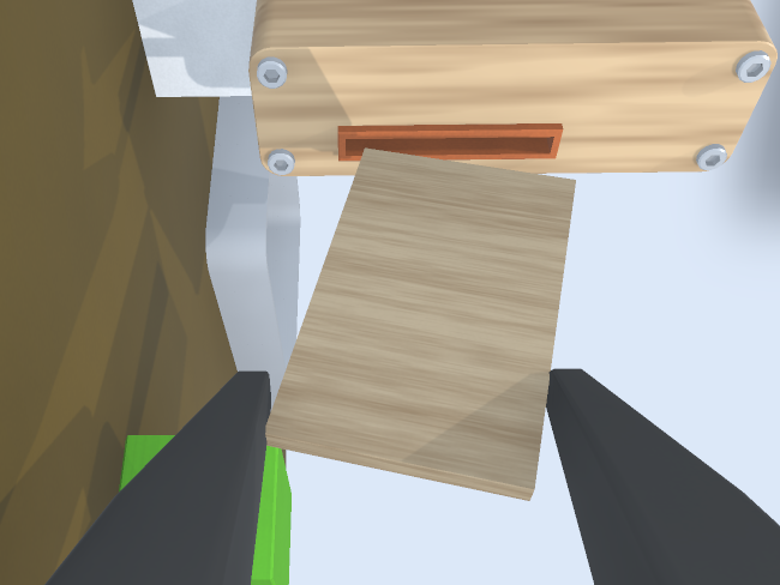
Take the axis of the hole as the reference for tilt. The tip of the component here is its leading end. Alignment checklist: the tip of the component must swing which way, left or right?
left
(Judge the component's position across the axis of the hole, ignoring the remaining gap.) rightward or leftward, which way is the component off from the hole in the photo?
rightward
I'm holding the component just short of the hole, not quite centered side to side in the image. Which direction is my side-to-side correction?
Leftward.
